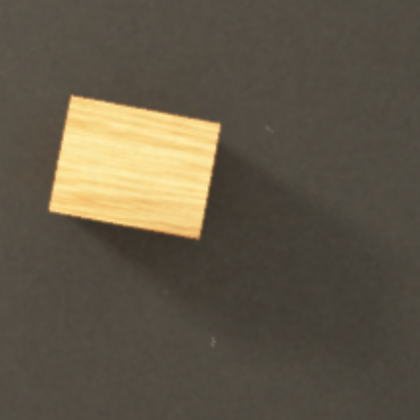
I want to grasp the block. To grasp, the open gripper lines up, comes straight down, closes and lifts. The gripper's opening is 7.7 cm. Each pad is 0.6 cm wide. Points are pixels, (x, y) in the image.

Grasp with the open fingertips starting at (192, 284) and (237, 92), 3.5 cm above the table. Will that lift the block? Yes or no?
No
